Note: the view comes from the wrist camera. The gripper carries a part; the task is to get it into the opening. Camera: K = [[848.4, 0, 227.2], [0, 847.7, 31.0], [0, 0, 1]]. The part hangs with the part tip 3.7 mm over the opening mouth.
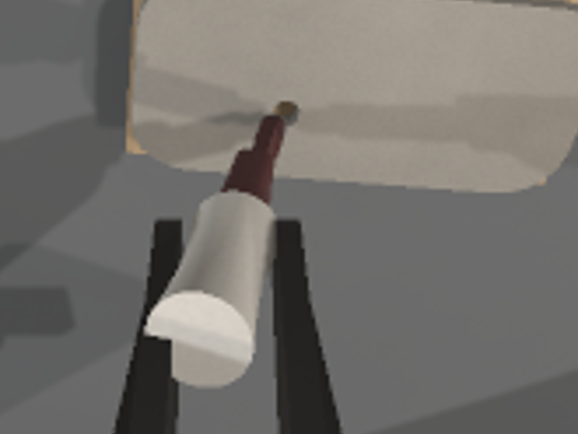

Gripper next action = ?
Swing the part's tail end 10° right and 18° away from the camera, pivoting on its leading end. Twist it 3° clockwise, as seen from its tail end. Shift the part 2.6 mm right. Then push it straight in.

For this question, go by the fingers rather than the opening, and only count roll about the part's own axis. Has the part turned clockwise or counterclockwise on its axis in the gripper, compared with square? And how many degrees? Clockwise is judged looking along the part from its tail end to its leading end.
Can't tell exactly from this view: probably between 10° clockwise and 22° counterclockwise. I'd look again from closer, or from another side.

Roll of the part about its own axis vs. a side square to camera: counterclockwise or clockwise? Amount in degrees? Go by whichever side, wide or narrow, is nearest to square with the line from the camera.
Hard to tell from this view: somewhere between 5° counterclockwise and 37° counterclockwise. A closer look or another angle would help.
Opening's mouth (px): [285, 114]
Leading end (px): [272, 128]
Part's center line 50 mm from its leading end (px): [219, 281]
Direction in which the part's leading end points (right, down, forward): [0.19, -0.31, 0.93]
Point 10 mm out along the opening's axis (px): [288, 149]
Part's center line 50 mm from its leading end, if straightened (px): [290, 363]
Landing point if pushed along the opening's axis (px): [271, 116]
